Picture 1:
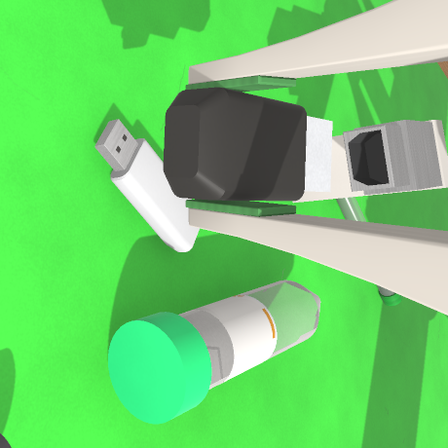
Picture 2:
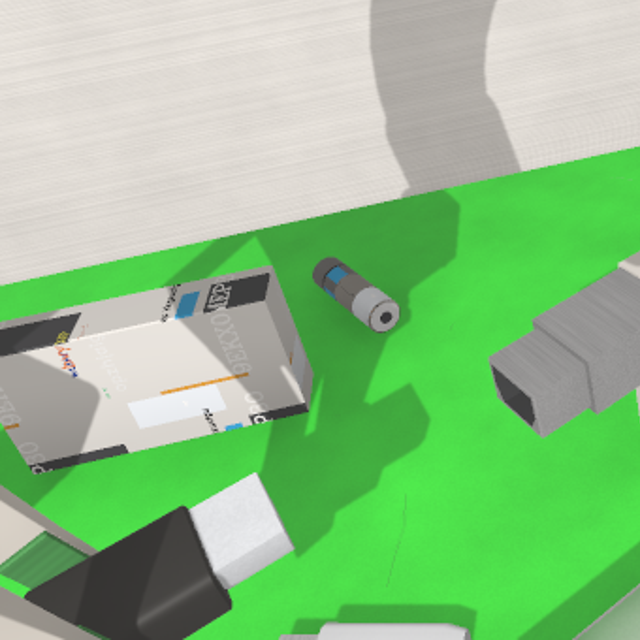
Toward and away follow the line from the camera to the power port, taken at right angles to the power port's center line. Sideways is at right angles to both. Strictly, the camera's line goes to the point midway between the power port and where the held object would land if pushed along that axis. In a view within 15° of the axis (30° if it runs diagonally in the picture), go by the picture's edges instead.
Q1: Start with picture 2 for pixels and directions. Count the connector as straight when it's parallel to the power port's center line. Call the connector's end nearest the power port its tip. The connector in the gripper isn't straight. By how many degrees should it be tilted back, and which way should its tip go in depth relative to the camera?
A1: 5°, tip away from the camera
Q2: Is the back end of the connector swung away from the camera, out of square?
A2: Yes
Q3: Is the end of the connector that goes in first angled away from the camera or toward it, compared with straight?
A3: toward
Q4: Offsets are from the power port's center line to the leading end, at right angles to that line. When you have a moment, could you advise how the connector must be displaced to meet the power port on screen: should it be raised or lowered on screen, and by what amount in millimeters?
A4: Lowered, 6.6 mm
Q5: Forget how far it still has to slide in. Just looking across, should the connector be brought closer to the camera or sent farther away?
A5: farther away
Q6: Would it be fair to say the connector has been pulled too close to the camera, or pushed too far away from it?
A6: pulled
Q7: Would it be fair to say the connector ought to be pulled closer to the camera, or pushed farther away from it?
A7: pushed
